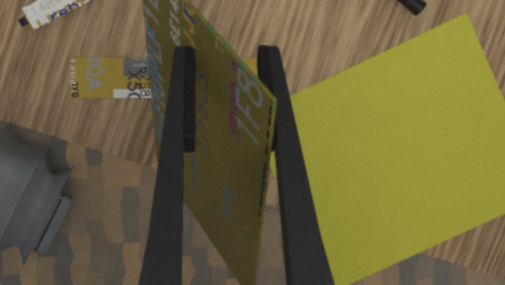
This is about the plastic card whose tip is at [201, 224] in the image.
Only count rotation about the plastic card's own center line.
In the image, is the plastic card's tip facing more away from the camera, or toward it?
away
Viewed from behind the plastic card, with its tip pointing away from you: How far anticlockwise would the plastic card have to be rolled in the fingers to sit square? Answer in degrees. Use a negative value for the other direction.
-31.1
